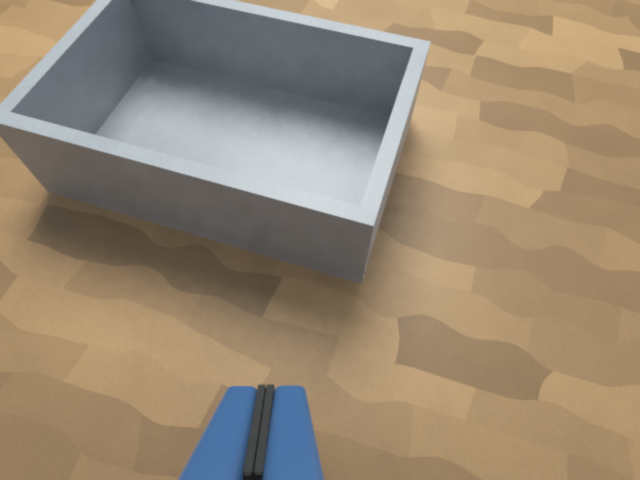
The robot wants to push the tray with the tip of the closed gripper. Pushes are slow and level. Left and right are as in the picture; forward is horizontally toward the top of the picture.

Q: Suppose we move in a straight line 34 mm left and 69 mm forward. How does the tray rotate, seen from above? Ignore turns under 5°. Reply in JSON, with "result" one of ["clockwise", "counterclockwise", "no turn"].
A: {"result": "clockwise"}

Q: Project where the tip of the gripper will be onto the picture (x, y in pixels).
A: [161, 152]

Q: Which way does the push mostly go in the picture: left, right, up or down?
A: up
